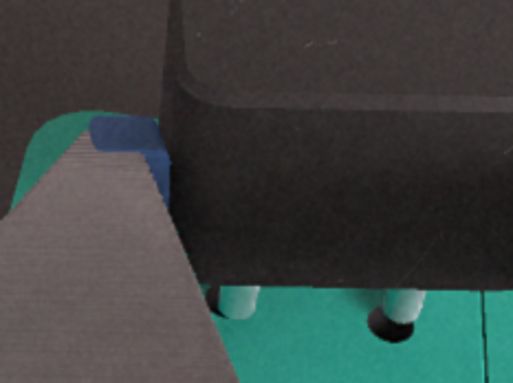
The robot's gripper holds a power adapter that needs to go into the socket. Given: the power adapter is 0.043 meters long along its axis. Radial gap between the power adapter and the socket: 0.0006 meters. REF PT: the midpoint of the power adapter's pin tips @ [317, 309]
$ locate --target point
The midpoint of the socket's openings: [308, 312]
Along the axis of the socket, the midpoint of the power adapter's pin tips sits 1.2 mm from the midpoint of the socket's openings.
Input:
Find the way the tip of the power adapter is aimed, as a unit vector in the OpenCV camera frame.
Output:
[0.00, 0.71, 0.70]

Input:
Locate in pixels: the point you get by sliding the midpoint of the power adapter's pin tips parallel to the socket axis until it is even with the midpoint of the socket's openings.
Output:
[316, 315]

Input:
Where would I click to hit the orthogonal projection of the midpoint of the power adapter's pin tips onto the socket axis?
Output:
[309, 305]

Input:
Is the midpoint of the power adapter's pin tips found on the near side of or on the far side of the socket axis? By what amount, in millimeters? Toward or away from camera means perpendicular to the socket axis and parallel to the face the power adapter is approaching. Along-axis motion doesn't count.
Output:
0.2 mm to the near side

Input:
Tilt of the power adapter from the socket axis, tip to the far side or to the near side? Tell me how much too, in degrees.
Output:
0.0 degrees

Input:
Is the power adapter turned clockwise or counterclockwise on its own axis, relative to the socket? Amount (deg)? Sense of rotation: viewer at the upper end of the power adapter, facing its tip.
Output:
9.2 degrees counterclockwise

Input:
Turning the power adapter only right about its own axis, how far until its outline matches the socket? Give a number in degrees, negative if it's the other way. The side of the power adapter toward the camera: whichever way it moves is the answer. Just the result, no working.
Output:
-9.2

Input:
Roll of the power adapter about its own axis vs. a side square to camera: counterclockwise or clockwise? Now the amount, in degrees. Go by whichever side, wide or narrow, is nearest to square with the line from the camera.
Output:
16.4 degrees counterclockwise

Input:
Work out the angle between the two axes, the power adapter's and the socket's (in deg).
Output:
0.0
